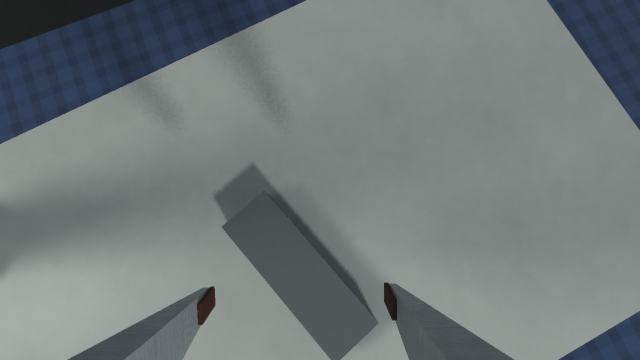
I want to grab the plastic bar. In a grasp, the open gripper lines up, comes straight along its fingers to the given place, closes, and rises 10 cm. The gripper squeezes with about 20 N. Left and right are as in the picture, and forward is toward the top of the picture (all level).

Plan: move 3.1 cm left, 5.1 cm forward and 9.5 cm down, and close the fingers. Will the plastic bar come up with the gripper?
No.
